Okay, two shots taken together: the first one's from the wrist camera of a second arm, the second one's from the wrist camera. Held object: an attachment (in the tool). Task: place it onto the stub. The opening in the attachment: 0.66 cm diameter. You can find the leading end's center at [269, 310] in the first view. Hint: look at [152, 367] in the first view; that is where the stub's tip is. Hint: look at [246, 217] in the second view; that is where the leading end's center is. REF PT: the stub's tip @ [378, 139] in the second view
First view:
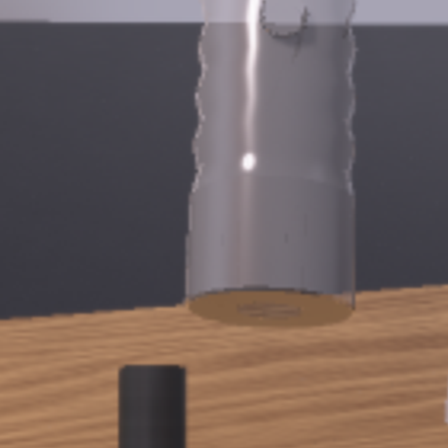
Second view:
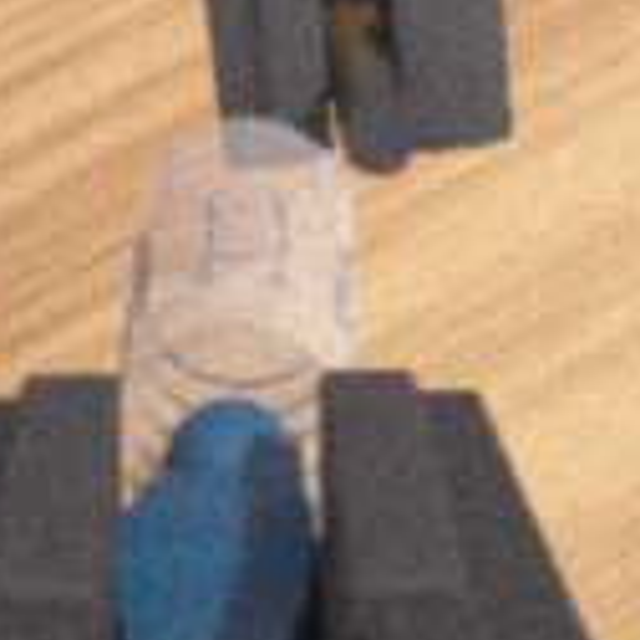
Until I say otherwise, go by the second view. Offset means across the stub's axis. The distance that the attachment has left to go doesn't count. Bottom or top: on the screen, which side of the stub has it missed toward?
bottom
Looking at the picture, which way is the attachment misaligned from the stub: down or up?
Down
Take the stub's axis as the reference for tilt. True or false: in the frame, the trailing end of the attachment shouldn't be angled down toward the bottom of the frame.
True
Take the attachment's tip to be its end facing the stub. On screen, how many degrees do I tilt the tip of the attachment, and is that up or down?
7°, down
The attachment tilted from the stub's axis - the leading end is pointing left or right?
right
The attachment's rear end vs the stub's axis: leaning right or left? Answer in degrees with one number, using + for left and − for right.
+2
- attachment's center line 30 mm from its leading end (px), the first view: [277, 29]
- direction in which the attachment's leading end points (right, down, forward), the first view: [-0.05, 0.92, -0.40]
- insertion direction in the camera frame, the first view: [0.00, 0.96, -0.29]
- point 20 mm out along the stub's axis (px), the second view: [398, 205]
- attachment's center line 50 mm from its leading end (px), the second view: [225, 550]
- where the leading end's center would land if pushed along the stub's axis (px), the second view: [245, 198]
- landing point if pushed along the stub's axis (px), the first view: [270, 370]
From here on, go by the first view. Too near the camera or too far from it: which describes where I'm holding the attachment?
Too far from it.
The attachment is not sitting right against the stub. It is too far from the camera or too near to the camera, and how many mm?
Too far from the camera, by 4.2 mm.
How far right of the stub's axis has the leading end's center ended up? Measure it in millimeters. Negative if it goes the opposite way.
+11.2
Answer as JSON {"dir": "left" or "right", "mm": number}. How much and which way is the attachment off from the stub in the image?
{"dir": "right", "mm": 11.2}
